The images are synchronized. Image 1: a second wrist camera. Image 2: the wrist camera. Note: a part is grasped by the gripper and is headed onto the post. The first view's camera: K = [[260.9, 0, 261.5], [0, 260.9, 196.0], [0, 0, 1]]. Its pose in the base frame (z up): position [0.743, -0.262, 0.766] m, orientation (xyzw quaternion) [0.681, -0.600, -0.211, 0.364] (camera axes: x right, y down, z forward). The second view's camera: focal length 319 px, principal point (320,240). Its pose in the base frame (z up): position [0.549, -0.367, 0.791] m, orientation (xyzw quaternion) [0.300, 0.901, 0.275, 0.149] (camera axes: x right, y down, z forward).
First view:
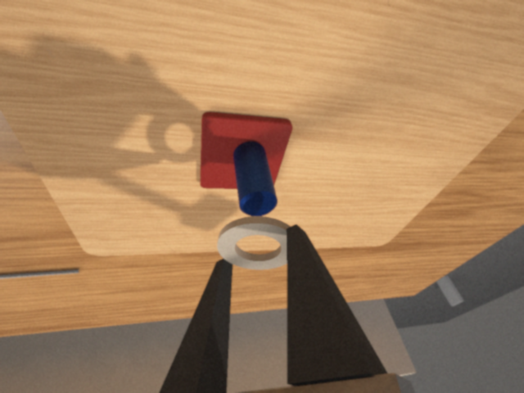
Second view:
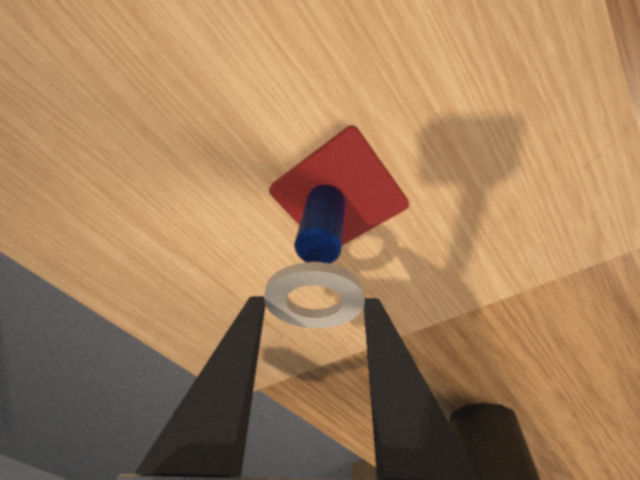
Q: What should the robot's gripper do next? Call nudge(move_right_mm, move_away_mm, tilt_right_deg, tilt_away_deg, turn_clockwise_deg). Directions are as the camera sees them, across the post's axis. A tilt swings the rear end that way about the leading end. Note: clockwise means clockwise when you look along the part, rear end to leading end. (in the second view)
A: nudge(-2.3, -4.0, -6, -9, 0)
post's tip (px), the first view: (259,206)
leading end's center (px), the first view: (258,241)
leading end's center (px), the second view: (314,293)
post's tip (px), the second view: (317,250)
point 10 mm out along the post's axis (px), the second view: (314,263)
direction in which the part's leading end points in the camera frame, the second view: [0.02, -0.71, 0.70]
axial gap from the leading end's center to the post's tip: 26 mm
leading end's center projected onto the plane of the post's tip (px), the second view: (320,257)
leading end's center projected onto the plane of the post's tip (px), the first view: (252,205)
